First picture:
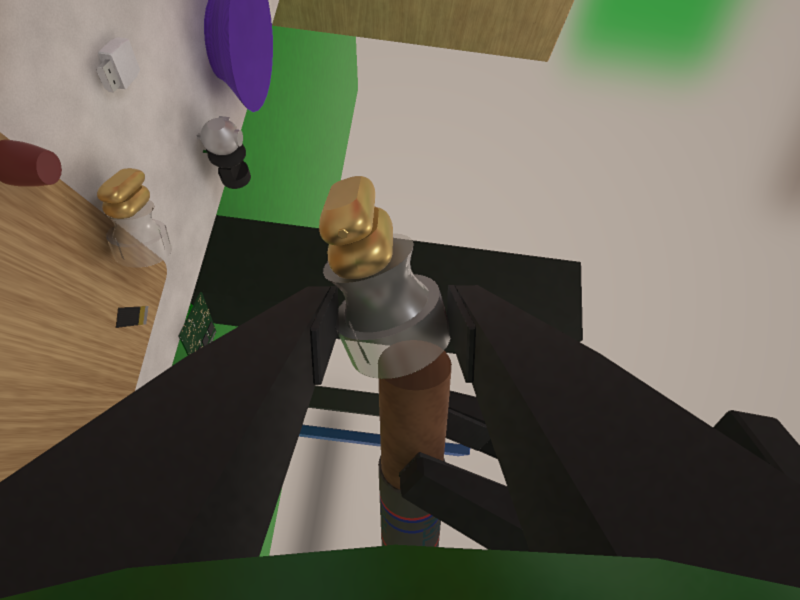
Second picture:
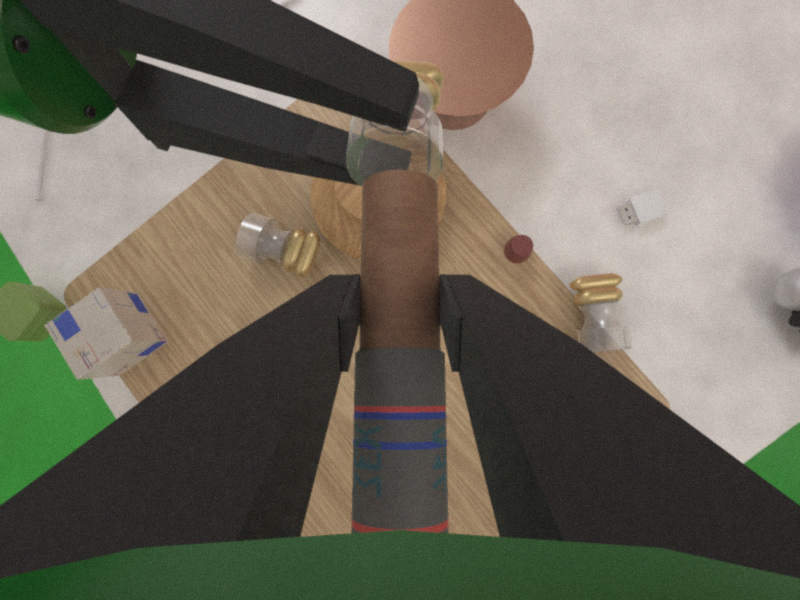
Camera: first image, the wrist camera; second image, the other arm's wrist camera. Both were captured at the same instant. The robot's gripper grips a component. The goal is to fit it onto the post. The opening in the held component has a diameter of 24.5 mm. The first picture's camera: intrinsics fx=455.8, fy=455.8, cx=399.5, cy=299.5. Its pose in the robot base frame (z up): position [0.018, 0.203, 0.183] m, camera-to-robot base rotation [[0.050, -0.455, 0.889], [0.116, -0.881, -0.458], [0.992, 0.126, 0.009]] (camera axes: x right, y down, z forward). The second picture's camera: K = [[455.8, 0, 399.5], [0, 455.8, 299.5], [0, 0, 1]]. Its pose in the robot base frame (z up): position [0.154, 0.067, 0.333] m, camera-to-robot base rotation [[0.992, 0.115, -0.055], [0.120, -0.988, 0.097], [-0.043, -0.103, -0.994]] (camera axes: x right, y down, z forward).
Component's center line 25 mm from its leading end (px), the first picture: (374, 274)
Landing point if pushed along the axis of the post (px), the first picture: (400, 367)
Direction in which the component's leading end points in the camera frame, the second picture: [-0.03, 0.87, -0.49]
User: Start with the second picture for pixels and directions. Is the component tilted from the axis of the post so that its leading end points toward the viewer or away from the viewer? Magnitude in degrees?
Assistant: 17.0 degrees toward
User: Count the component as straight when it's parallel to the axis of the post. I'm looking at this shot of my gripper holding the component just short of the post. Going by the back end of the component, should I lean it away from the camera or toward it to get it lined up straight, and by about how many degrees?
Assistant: Toward the camera, 17.0°
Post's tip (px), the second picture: (399, 188)
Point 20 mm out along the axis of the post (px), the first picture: (415, 314)
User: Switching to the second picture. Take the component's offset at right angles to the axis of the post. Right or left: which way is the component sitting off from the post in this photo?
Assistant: left
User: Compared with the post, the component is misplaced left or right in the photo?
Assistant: Left
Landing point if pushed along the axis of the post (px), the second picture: (394, 194)
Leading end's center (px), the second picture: (394, 165)
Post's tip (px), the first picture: (414, 363)
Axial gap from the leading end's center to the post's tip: 10 mm
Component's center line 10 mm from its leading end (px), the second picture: (395, 144)
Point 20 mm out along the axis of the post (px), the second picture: (399, 132)
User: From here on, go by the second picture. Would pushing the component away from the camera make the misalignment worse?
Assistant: Yes
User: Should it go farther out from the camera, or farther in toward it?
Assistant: Farther in toward the camera, 5 mm.
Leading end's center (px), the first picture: (400, 342)
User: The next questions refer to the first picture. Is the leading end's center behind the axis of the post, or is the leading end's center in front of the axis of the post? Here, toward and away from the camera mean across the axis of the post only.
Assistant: In front
